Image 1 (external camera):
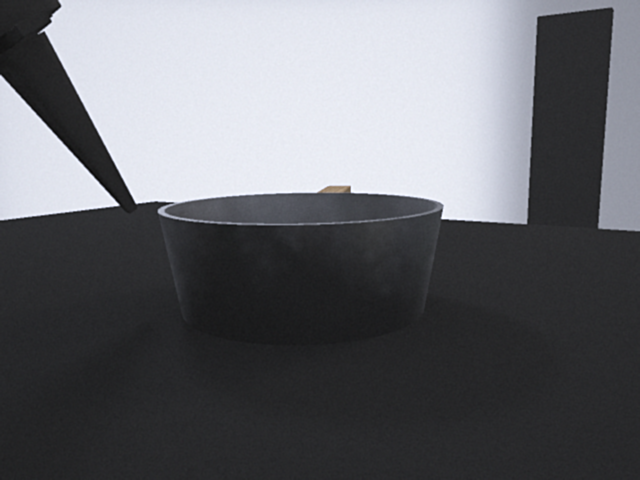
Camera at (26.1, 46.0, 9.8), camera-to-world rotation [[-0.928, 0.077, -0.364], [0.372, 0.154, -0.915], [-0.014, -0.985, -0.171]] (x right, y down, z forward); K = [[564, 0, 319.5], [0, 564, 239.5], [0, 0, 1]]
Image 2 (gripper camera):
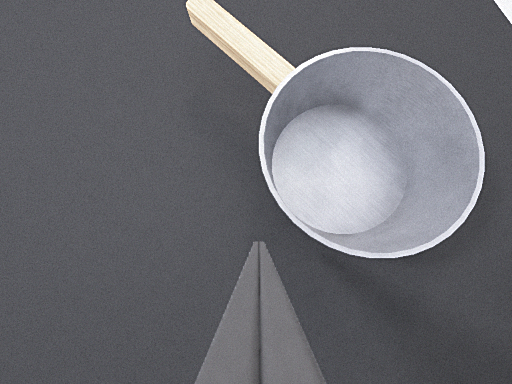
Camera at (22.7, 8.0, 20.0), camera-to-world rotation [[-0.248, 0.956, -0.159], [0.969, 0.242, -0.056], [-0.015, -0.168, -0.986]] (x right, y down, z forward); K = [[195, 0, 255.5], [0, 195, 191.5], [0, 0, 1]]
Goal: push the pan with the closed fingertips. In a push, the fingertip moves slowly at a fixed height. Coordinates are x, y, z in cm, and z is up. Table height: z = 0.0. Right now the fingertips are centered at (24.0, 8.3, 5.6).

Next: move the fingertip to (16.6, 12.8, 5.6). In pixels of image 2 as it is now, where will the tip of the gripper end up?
(341, 162)

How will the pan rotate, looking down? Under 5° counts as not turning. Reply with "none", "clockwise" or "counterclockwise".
none
